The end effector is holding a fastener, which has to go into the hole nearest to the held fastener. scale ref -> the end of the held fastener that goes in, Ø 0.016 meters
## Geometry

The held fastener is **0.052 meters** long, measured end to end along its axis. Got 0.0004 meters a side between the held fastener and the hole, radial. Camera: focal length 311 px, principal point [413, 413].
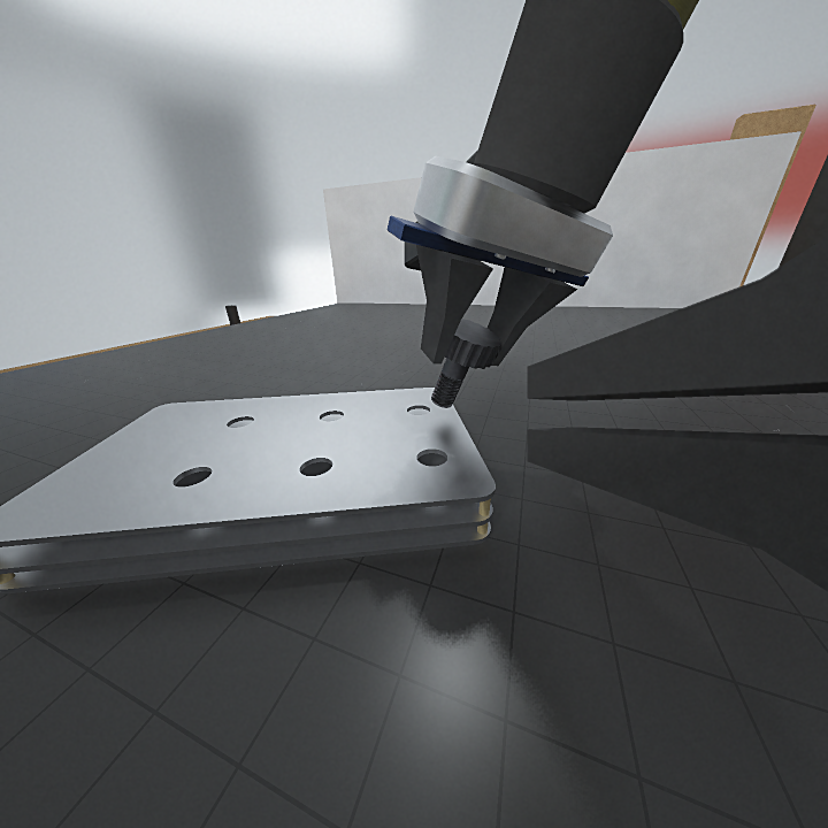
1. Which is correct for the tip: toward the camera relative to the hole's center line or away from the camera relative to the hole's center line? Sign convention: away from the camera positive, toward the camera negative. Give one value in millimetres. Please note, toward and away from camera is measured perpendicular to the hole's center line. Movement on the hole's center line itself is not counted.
-9.1
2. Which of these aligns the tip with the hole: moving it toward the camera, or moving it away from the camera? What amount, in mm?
Away, 9.1 mm
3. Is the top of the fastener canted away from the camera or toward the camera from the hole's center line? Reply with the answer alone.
Toward
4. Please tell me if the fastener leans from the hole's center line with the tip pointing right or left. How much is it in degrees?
Left, 18 deg
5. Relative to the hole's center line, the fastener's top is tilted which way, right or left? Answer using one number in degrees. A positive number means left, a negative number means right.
-18
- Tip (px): [441, 401]
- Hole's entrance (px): [418, 410]
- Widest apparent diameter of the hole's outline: 23 px
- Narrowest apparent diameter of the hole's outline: 10 px
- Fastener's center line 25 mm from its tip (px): [454, 370]
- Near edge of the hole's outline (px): [418, 415]
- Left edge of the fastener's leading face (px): [431, 398]
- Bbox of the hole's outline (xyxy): [407, 405, 430, 415]
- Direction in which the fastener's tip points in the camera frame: [-0.28, 0.77, 0.57]
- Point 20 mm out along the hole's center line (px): [418, 383]
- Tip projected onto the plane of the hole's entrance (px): [441, 415]
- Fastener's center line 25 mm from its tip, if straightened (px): [442, 365]
